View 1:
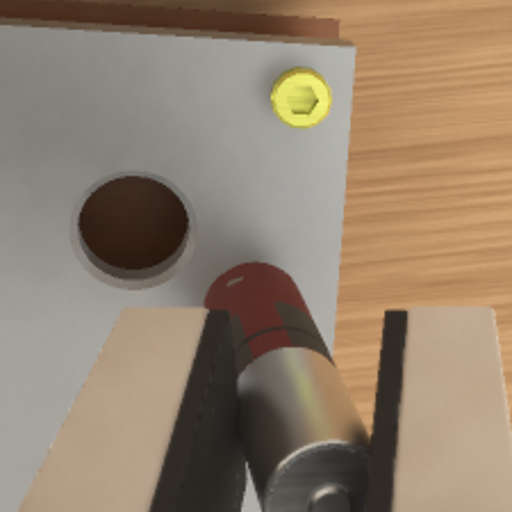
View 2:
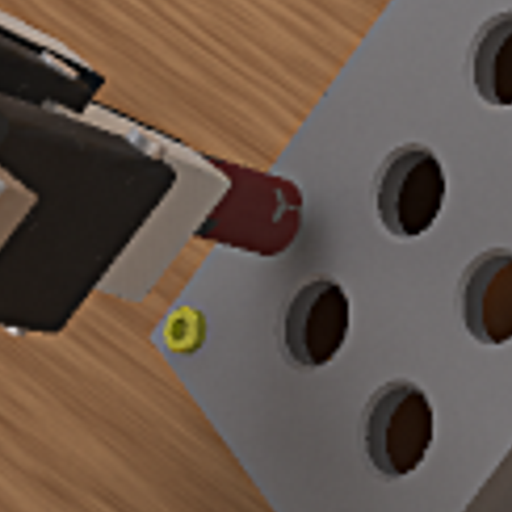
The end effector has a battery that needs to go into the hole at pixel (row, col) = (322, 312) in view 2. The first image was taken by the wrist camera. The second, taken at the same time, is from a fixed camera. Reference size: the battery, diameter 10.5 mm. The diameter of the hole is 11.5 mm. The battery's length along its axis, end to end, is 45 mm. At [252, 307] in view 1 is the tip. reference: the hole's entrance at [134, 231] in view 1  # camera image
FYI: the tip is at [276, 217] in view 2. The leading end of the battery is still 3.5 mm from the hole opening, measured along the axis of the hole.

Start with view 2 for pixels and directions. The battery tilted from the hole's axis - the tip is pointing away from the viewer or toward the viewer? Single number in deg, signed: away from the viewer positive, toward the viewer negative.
-2.6
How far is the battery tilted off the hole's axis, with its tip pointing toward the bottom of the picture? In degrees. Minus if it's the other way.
2.2
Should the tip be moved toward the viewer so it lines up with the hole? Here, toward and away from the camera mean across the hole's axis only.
Yes
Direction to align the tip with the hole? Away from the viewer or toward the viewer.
Toward
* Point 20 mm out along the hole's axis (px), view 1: [136, 295]
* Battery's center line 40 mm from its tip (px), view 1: [319, 479]
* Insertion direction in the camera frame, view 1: [-0.24, -0.31, 0.92]
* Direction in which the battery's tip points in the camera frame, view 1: [-0.29, -0.32, 0.90]
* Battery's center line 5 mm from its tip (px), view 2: [247, 209]
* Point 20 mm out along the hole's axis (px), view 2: [194, 297]
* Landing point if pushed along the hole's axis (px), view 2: [296, 222]
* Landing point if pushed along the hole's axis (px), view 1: [249, 296]
